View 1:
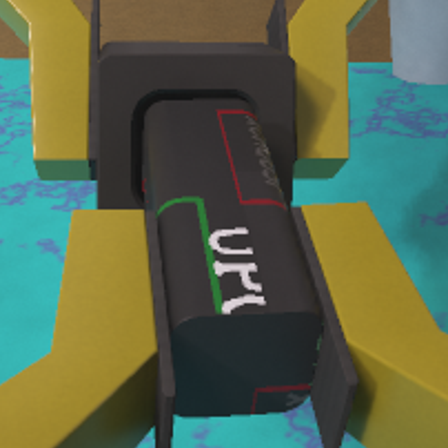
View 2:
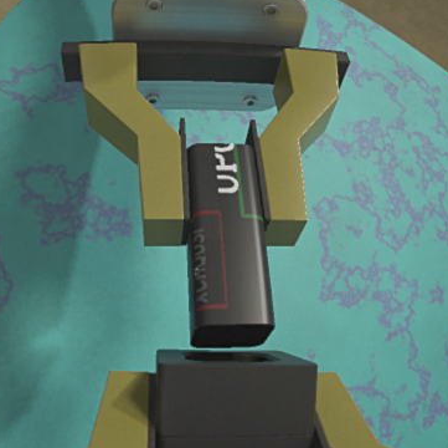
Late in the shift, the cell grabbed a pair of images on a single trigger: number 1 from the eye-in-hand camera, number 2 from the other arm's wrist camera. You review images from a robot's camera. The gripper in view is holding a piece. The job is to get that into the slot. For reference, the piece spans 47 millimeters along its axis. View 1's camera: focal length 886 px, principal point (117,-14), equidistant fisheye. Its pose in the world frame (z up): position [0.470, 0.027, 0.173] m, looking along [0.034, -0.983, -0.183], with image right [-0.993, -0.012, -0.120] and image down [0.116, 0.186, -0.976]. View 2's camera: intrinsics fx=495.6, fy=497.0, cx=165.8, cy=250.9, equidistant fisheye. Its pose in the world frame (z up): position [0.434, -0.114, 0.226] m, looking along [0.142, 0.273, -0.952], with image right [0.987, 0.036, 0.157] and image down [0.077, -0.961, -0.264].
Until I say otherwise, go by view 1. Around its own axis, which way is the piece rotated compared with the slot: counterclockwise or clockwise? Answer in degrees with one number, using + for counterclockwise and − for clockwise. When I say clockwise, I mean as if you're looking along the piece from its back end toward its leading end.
0.0

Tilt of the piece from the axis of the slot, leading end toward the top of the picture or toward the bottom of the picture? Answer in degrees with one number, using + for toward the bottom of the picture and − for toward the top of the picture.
-21.2

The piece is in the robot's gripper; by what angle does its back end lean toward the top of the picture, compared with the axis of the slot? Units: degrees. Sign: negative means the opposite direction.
-21.2

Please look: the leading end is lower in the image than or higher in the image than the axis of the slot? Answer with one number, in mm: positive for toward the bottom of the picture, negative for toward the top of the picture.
-1.9

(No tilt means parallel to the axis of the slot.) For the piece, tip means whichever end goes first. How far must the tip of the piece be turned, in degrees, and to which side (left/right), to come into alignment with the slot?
1.8 degrees, right

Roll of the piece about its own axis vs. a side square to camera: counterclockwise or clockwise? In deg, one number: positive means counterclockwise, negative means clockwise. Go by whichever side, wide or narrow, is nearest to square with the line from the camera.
-13.0
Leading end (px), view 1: (198,147)
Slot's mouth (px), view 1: (196,153)
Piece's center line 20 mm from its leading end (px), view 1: (214,225)
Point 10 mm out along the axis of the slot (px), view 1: (202,167)
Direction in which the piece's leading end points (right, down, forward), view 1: [-0.03, -0.38, 0.93]
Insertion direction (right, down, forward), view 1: [0.00, -0.02, 1.00]
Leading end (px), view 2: (231,337)
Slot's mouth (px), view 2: (228,356)
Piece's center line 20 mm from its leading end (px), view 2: (225,255)
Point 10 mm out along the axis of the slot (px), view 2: (230,311)
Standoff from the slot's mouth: 4.4 mm
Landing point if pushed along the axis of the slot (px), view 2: (230,357)
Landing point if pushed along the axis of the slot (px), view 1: (196,142)
